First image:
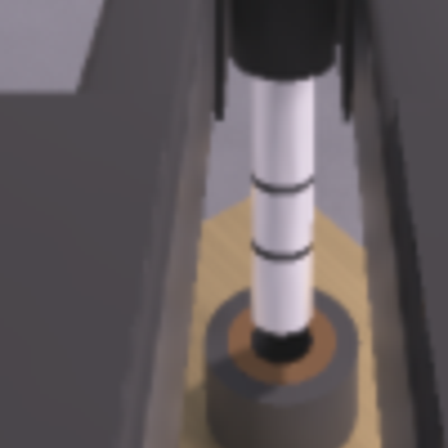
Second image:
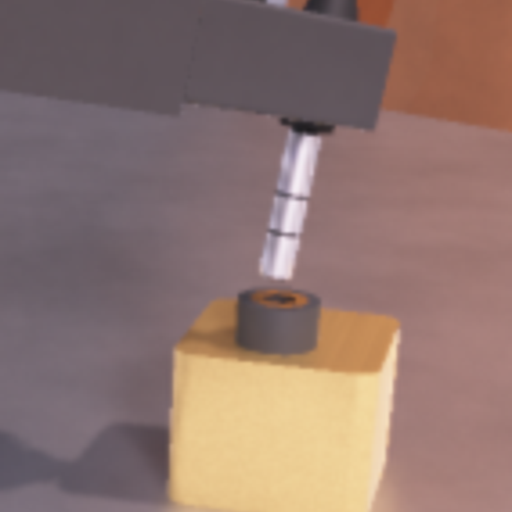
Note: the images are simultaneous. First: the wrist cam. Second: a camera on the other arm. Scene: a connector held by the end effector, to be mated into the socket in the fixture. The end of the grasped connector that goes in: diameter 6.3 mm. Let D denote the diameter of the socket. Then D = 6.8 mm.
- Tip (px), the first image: (281, 322)
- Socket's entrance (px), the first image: (281, 340)
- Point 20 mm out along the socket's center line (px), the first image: (281, 190)
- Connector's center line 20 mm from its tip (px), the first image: (282, 147)
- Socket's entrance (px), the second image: (279, 299)
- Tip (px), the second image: (273, 279)
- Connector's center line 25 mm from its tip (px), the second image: (300, 154)
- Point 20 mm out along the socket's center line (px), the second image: (286, 200)
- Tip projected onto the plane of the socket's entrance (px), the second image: (272, 300)
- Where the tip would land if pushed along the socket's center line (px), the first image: (281, 353)
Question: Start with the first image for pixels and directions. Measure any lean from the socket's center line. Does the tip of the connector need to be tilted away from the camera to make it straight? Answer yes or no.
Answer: yes
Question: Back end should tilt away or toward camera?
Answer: toward
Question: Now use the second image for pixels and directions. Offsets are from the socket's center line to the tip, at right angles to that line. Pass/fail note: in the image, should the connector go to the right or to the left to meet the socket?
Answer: To the right
